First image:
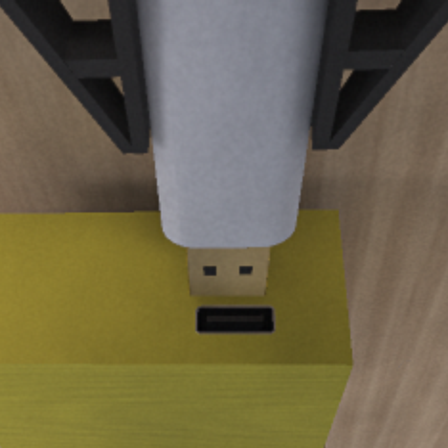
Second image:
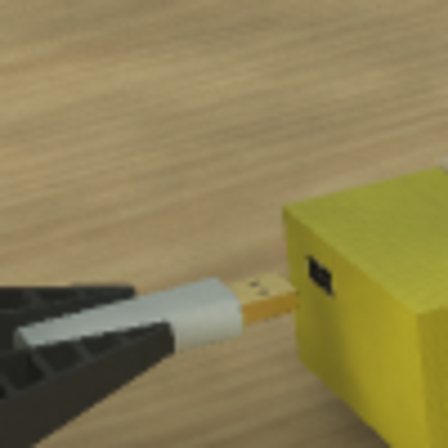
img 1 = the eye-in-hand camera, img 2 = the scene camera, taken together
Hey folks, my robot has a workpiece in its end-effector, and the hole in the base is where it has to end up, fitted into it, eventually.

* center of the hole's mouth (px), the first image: (235, 319)
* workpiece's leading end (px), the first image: (227, 285)
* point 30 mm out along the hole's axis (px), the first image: (240, 162)
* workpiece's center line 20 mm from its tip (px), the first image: (229, 176)
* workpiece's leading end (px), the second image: (287, 290)
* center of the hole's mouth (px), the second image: (320, 275)
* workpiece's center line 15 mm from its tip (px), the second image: (214, 310)
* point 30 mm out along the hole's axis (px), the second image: (173, 314)
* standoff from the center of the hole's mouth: 7 mm
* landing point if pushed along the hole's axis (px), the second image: (323, 281)
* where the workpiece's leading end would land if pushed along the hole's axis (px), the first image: (227, 316)
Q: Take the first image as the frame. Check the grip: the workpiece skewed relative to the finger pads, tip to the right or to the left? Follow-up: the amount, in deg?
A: 0 degrees
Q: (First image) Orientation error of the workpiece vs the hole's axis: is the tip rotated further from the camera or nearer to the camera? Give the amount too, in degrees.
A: 0 degrees
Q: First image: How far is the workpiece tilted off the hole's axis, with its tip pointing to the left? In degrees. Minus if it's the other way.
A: 0
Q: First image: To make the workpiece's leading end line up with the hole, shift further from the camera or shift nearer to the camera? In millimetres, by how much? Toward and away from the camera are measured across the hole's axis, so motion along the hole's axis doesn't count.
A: 1 mm nearer
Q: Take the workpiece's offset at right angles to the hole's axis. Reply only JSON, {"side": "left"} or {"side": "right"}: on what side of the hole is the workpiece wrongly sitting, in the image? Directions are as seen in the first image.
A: {"side": "left"}
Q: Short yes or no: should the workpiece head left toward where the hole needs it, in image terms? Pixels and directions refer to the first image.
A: No
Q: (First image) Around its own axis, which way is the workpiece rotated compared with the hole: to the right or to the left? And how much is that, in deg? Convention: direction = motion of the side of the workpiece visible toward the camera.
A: 0 degrees
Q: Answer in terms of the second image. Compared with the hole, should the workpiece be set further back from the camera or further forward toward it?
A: Further back
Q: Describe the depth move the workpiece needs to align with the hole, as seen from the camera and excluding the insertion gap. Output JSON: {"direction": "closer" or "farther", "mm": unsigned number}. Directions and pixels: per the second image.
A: {"direction": "farther", "mm": 1}
